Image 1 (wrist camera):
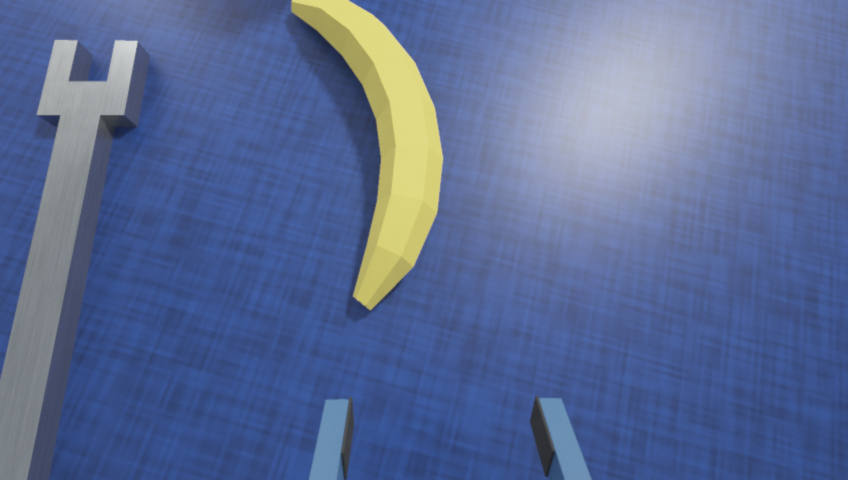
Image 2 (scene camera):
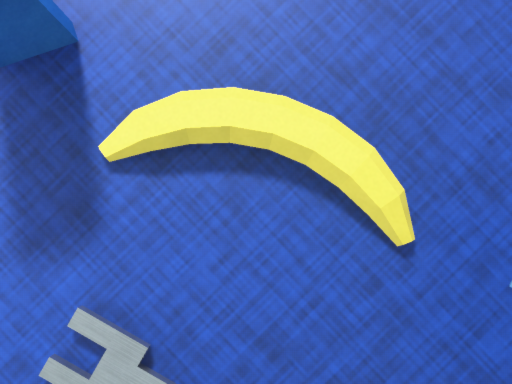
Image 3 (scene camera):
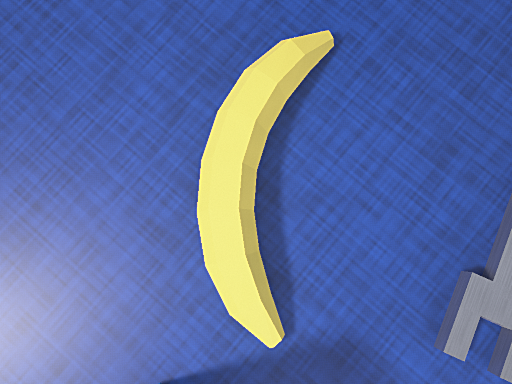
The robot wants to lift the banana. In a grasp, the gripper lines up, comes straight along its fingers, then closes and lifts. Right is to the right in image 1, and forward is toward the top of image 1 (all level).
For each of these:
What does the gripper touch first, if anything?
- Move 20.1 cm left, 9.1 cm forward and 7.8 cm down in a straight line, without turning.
The wrench
